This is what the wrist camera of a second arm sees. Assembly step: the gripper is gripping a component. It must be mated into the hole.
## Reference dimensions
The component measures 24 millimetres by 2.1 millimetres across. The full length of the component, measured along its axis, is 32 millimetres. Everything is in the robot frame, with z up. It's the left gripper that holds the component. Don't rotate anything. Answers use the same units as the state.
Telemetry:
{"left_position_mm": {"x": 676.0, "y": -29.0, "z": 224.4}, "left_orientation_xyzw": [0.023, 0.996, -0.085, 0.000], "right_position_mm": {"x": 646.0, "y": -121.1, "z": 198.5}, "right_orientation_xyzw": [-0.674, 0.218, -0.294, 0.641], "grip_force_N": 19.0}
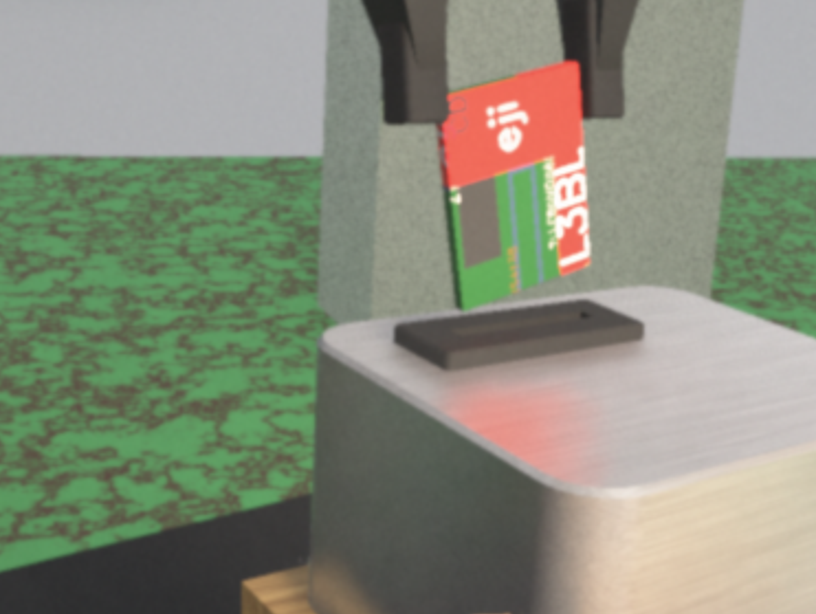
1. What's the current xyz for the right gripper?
{"x": 646.0, "y": -121.1, "z": 198.5}

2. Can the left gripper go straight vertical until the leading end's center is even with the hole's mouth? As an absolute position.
{"x": 676.0, "y": -29.0, "z": 218.3}
